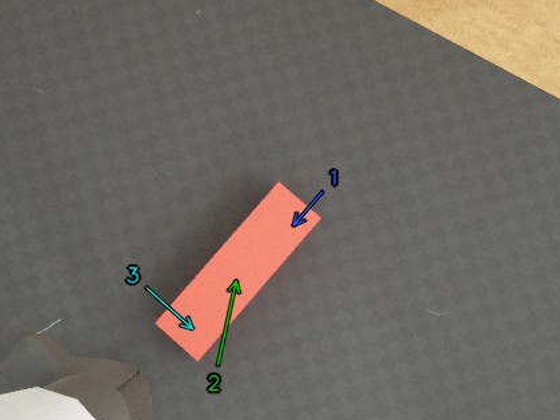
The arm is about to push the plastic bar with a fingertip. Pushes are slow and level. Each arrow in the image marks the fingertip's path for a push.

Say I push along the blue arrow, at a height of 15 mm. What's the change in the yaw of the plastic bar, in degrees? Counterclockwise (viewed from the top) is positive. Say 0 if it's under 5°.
0
